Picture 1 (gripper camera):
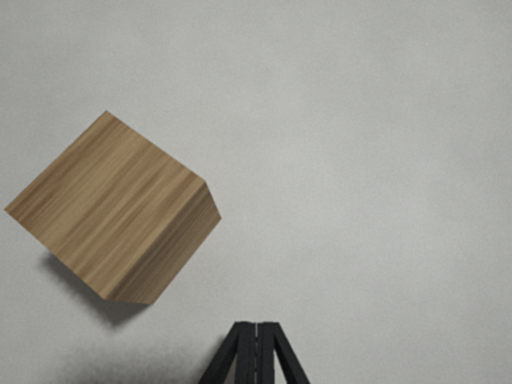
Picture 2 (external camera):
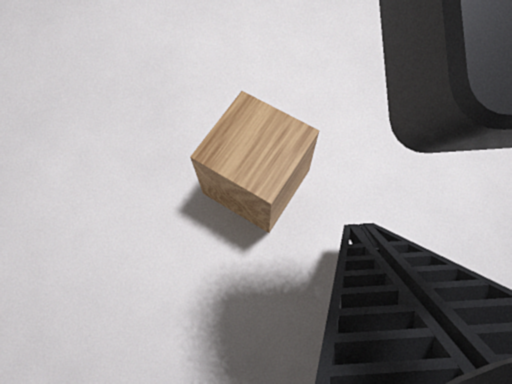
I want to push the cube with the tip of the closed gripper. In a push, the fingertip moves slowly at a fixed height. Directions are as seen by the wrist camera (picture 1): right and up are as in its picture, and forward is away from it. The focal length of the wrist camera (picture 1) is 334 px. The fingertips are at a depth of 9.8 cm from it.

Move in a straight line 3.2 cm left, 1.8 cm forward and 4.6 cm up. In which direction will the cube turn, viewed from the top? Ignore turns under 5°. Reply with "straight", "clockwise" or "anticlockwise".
anticlockwise

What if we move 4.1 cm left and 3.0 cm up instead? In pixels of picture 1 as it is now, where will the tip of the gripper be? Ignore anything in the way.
(115, 223)

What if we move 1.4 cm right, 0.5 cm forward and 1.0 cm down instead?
(303, 354)
